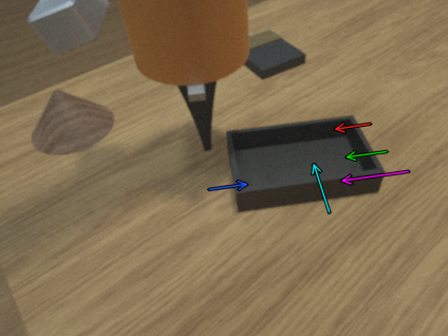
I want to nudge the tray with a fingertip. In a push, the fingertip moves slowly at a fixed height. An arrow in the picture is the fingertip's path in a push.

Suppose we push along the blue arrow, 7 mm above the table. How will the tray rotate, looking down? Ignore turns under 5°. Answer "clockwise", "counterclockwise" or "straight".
straight
